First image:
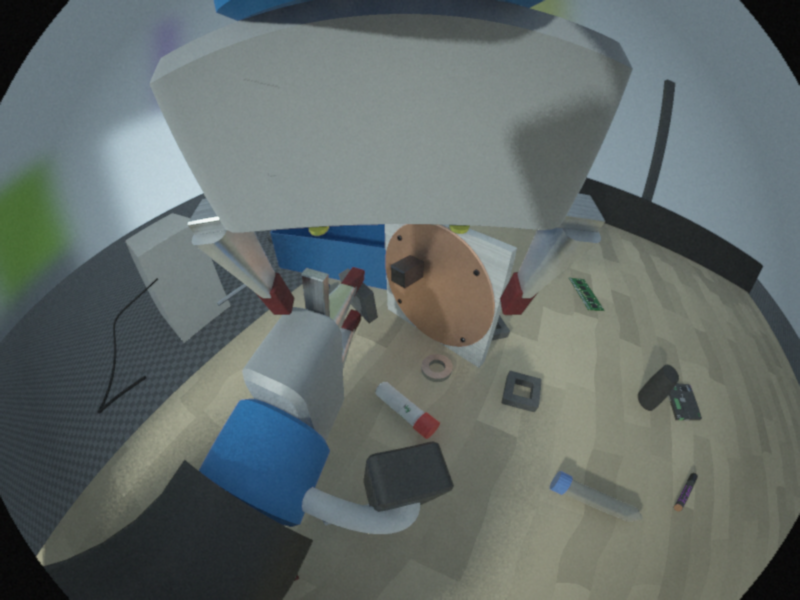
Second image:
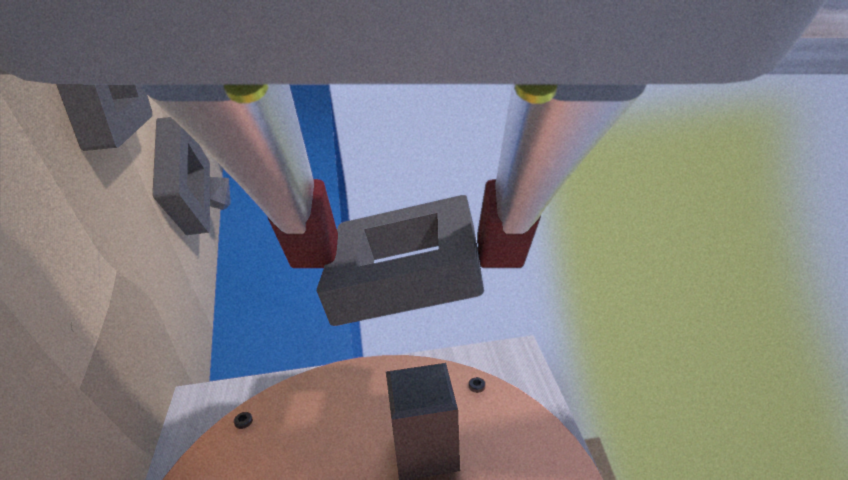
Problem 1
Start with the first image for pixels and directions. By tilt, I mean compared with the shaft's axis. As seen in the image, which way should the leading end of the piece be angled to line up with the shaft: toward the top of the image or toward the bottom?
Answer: bottom
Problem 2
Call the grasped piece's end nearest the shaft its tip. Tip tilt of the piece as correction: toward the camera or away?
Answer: As correction, the tip should be tilted 11° away from the camera.
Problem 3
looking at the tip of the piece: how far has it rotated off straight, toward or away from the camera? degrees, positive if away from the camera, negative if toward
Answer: -11°
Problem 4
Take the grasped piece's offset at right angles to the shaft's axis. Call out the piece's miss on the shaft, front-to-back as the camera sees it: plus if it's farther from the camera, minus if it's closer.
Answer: +2.7 mm
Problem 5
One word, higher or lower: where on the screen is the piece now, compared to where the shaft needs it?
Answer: higher
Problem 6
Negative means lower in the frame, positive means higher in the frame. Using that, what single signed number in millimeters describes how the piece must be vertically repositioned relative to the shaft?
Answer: -2.4 mm
